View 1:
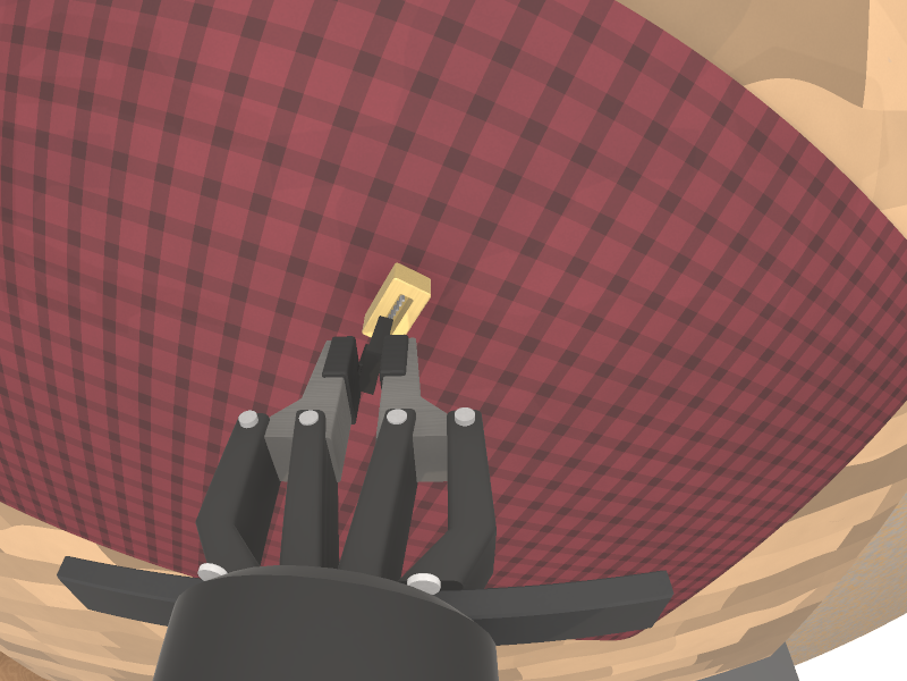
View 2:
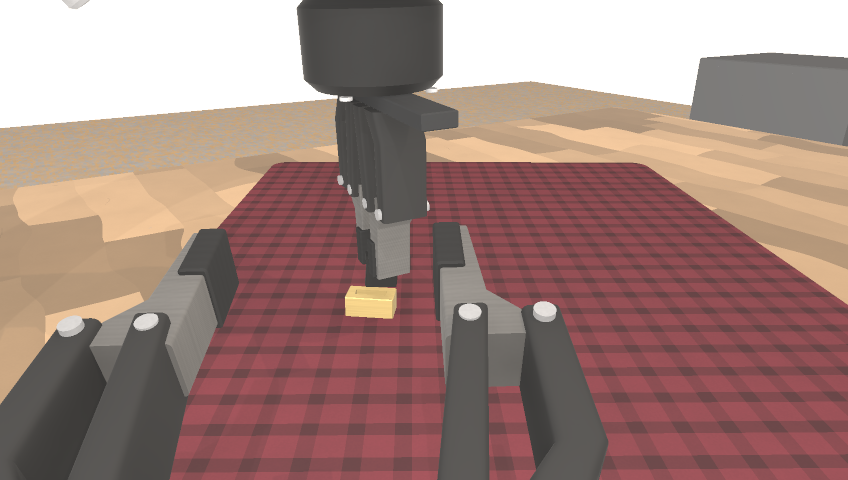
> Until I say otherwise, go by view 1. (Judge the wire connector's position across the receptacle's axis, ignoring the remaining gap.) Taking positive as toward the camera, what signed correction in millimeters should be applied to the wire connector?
+4.3 mm

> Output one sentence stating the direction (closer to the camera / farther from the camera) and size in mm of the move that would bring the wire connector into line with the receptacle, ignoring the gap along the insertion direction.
Move it 4.3 mm closer to the camera.

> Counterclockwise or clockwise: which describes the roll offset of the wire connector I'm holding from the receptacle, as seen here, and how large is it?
Counterclockwise, 15°.

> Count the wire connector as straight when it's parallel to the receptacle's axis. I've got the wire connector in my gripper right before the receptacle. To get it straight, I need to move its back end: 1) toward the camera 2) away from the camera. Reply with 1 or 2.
1

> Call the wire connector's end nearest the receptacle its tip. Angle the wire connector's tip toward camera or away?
away

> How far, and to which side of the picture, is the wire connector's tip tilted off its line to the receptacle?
8° to the right

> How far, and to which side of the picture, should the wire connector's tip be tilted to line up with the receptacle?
8° to the left

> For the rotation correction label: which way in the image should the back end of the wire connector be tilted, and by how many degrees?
Right, 8°

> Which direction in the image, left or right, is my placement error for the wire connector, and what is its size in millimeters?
Left, 3.5 mm

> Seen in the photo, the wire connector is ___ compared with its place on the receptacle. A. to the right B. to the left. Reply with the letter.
B

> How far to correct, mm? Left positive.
-3.5 mm

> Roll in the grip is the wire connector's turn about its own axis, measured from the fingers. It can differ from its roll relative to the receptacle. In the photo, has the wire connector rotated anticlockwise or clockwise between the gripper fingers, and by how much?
It has rotated 17° clockwise between the fingers.
